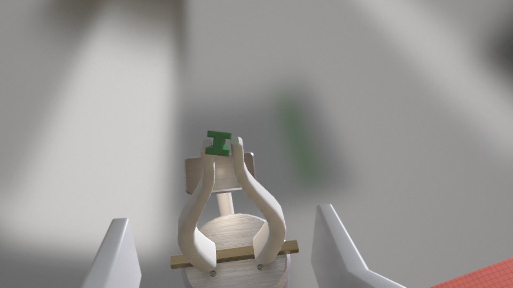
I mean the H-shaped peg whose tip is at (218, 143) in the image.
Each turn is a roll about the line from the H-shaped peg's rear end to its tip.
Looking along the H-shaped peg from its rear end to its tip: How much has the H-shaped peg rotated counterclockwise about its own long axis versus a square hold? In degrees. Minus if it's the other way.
+13
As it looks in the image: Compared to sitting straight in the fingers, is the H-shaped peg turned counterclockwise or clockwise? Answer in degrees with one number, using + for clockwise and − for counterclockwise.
+13
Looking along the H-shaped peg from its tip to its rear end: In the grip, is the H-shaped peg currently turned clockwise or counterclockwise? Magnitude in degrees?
clockwise, 13°
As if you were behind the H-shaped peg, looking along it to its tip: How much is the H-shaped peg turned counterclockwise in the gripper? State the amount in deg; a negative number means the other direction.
+13
